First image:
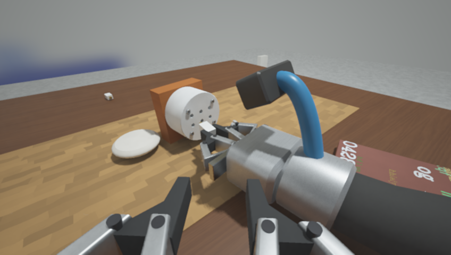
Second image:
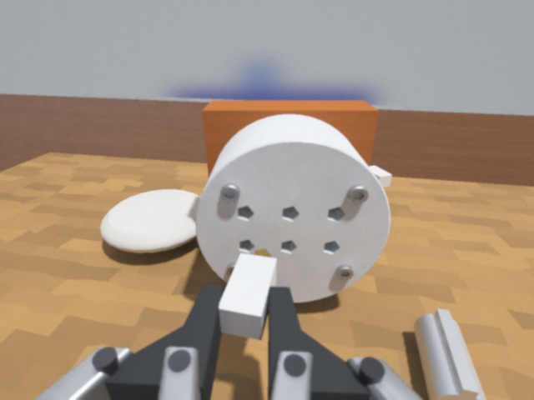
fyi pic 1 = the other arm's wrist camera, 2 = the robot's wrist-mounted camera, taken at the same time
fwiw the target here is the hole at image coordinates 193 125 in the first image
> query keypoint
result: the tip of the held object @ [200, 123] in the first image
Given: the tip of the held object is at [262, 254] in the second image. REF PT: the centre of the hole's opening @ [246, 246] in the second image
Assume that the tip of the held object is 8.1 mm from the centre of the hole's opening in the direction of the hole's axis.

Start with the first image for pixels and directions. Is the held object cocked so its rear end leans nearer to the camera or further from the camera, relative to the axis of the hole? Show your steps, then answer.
If it were straight, the held object would be seen about 46° from end-on
It's seen about 41° from end-on
Its rear end leans 46 - 41 = 5° nearer to the camera, so its leading end points further from the camera
So: Nearer

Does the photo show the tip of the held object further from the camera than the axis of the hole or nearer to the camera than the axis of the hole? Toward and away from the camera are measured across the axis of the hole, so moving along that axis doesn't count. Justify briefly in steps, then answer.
The first image: leading end at [200, 123], hole at [193, 125]
The second image: leading end at [262, 254], hole at [246, 246]
Let g be the gap along the axis, d the offset away from the first image's camera, and s the offset downward in the first image
s ≈ -6.3 mm
In the first image it looks 7.5 mm out along the axis: 0.7 g + 0.72 d + 0.01 s = 7.5
In the second image it looks 5.9 mm across the axis (right is positive): 0.8 d - 0.6 s = 5.9
Solving: g = 8.1 mm, d = 2.7 mm
So: Further

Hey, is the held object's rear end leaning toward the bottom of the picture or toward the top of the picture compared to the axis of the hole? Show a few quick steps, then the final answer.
Leading end at [200, 123]
20 mm back along its center line: [208, 130]
If it were straight, that would be at [211, 128]
The difference has a component of 2.9 px toward the bottom of the picture
At about 0.81 px/mm, that's 2.9 / 0.81 = 3.6 mm
Its rear end leans asin(3.6 / 20) = 10° that way, so its leading end points toward the top of the picture
So: Down
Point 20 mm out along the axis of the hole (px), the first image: [203, 130]
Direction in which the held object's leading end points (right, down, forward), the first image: [-0.59, -0.45, 0.67]
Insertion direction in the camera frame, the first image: [-0.74, -0.33, 0.59]
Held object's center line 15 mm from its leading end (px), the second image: [251, 288]
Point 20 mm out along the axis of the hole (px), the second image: [241, 285]
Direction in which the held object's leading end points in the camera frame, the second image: [0.23, -0.51, 0.83]
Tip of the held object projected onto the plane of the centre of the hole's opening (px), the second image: [263, 240]
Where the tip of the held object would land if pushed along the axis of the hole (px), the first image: [196, 121]

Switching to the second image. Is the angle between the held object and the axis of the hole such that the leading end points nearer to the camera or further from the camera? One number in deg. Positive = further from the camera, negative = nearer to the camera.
-4
